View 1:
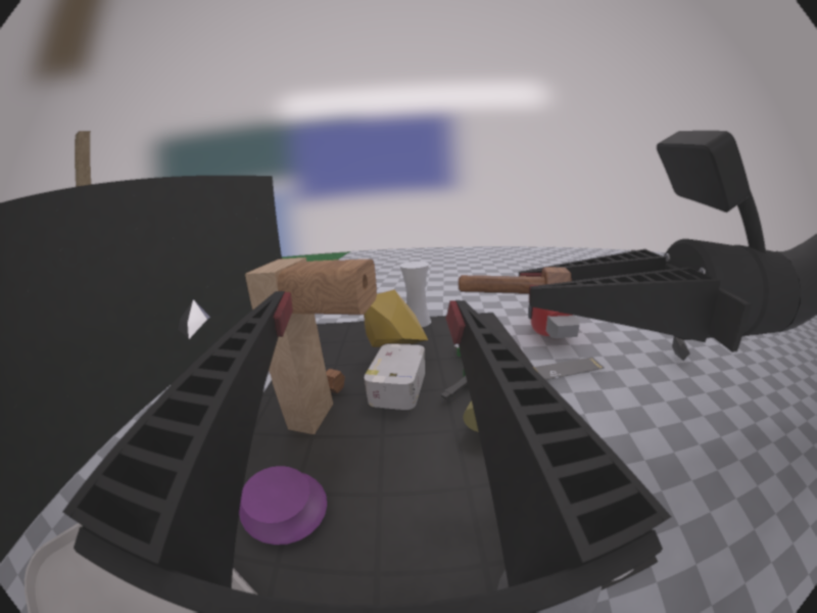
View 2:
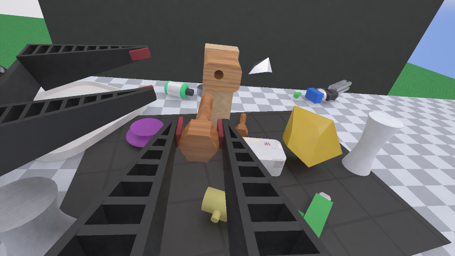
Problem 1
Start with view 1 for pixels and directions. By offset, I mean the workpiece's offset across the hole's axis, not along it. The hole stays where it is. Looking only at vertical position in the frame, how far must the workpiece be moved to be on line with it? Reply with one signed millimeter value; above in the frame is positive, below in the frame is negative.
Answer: +1 mm
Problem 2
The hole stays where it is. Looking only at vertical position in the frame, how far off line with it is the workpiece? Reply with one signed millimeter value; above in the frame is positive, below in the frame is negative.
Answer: -1 mm
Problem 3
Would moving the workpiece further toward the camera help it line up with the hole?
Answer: No
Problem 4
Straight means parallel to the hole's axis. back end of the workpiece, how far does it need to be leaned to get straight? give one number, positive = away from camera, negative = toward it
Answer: +3°
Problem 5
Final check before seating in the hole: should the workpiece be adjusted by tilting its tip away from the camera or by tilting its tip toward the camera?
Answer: It should be adjusted by tilting its tip 3° toward the camera.
